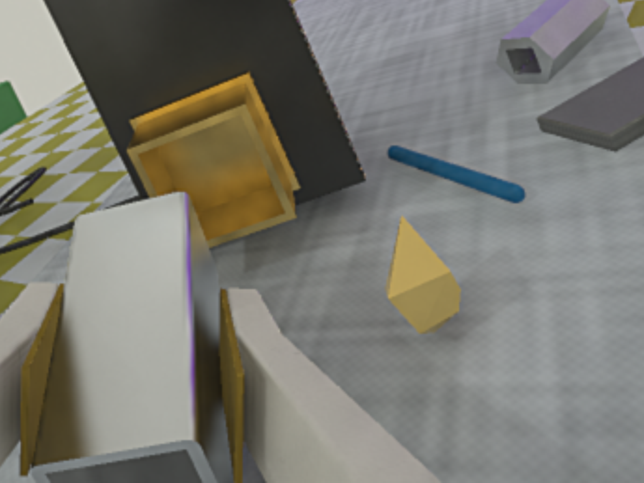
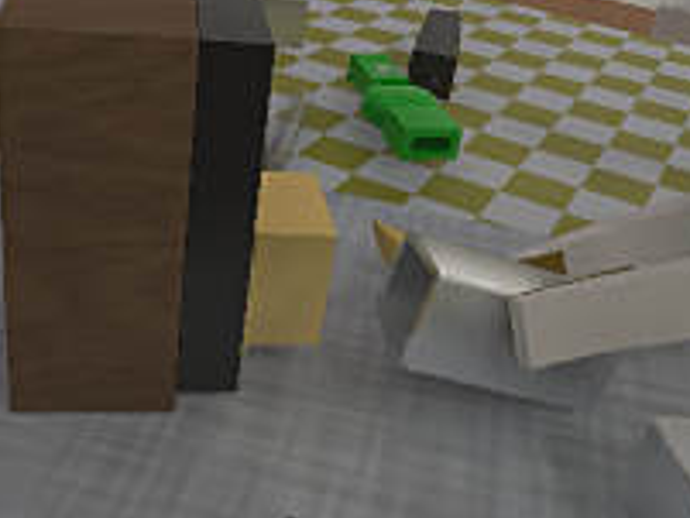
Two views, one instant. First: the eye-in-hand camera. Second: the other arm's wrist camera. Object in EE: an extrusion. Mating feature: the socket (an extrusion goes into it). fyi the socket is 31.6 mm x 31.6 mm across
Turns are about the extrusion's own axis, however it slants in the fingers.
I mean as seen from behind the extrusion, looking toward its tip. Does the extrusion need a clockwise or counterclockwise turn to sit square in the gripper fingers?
clockwise
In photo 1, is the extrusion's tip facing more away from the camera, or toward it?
away
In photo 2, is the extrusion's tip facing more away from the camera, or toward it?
toward
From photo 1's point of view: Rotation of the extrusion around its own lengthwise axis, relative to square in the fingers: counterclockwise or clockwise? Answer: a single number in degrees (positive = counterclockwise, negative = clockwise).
18
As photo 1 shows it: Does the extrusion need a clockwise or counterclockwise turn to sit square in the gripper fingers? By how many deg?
clockwise, 18°
